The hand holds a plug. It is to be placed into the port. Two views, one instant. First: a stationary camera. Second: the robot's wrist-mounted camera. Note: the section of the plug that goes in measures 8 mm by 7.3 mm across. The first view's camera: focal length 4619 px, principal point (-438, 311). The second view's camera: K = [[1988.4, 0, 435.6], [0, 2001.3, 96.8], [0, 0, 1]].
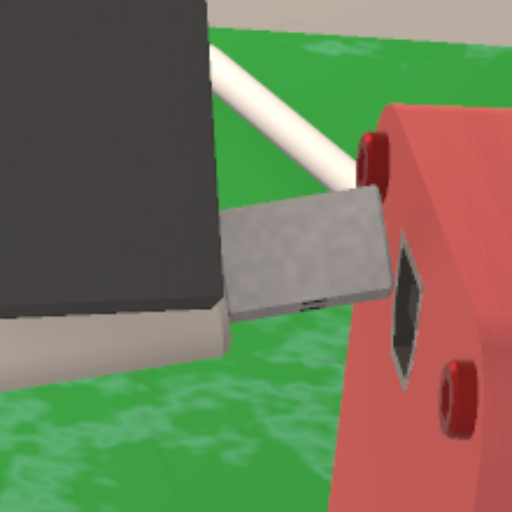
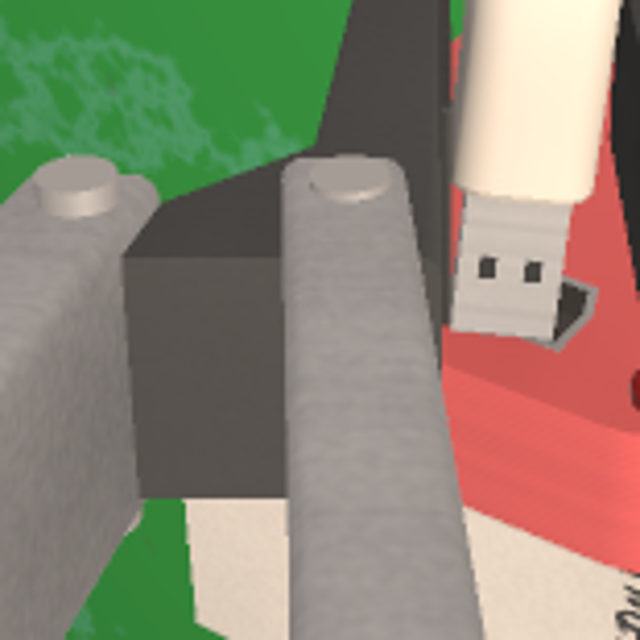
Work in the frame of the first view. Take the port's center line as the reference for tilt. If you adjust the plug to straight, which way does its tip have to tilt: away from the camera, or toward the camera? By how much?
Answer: Away from the camera, 6 degrees

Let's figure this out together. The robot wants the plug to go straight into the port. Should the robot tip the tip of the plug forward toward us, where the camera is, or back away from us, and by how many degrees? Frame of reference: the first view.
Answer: Back away from us, 6 degrees.

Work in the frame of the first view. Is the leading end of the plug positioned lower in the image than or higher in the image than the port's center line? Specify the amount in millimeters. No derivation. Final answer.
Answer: Higher, 5.2 mm

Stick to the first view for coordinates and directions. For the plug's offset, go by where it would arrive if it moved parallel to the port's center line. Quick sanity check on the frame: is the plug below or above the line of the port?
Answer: Above

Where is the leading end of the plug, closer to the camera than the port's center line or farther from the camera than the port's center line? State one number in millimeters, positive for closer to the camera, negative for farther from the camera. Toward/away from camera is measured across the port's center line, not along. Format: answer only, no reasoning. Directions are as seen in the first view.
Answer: 2.2

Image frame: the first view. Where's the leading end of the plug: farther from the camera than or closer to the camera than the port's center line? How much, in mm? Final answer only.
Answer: Closer, 2.2 mm

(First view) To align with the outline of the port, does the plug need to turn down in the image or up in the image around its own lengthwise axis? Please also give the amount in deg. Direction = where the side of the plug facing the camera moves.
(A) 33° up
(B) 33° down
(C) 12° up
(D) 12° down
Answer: B

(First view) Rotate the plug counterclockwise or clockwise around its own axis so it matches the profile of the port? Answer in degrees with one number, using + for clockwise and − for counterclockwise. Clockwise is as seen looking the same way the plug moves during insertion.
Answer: 33
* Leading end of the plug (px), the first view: (384, 242)
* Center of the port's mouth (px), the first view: (405, 315)
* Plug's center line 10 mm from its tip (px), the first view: (245, 265)
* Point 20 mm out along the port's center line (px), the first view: (129, 304)
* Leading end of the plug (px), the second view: (499, 316)
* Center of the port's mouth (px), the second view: (533, 303)
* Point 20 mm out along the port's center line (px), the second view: (535, 89)
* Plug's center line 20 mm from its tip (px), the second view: (531, 77)
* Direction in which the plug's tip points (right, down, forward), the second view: [-0.11, 0.94, 0.32]
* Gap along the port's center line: 2.1 mm
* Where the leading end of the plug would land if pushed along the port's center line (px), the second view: (499, 338)
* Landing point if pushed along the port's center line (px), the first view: (414, 243)

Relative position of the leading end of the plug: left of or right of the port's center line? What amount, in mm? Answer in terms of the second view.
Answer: Left, 2.8 mm

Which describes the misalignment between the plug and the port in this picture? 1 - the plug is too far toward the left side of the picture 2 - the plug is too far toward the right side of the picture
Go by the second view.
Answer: 1
